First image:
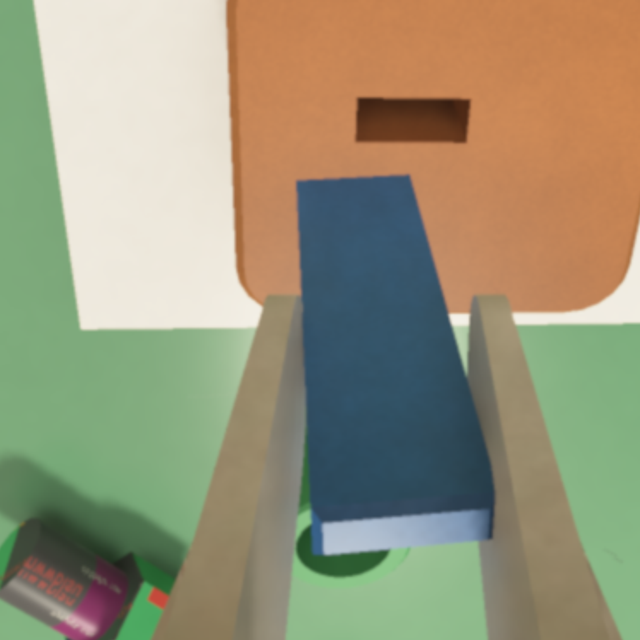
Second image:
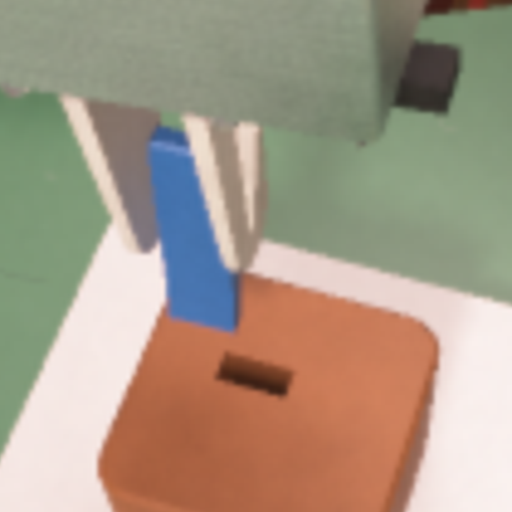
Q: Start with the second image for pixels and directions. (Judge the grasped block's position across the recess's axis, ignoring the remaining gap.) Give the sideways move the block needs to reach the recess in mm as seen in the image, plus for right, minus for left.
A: +8.9 mm
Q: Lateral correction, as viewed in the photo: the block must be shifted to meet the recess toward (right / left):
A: Right
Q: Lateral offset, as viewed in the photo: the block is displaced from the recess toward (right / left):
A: Left
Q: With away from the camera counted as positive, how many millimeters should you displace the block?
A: -4.0 mm
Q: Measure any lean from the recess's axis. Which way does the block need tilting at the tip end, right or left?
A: Right
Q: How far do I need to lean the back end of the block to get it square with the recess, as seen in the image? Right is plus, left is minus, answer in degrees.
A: -3°
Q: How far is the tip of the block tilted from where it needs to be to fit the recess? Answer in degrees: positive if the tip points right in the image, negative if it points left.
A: -3°
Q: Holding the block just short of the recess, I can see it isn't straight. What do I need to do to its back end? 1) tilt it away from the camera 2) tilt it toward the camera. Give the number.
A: 2
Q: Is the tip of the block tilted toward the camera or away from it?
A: toward
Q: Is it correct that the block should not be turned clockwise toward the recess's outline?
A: No
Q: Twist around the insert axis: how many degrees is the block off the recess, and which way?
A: 3°, counterclockwise
